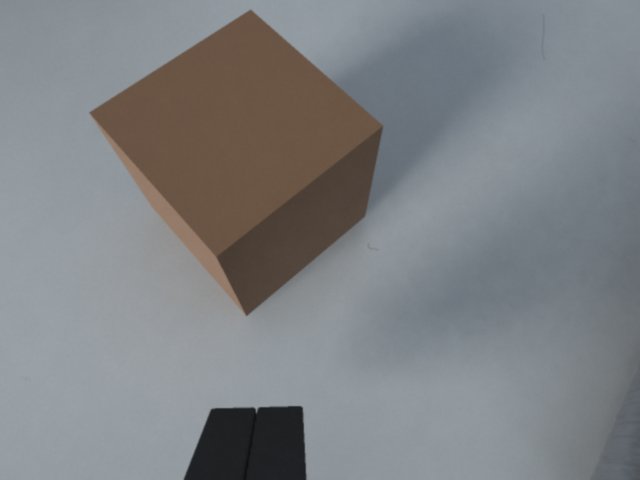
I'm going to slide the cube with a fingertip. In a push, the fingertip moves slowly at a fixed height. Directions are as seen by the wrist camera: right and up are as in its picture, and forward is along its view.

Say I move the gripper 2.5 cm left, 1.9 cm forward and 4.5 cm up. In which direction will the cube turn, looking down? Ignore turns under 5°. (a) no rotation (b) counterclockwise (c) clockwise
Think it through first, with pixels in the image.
The push goes from [258, 439] to [149, 184].
In the image, it goes mostly up.
The center of mass is at [248, 172]. Projected to the push's height, it's at [246, 166].
The push's line passes left of the center of mass.
Pushing up, left of the center of mass, turns it clockwise.
Answer: c

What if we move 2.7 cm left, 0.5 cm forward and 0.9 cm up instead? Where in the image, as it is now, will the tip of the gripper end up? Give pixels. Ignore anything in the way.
[112, 376]

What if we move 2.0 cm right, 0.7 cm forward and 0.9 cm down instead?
[373, 473]

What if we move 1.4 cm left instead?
[174, 439]

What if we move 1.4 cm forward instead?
[267, 411]
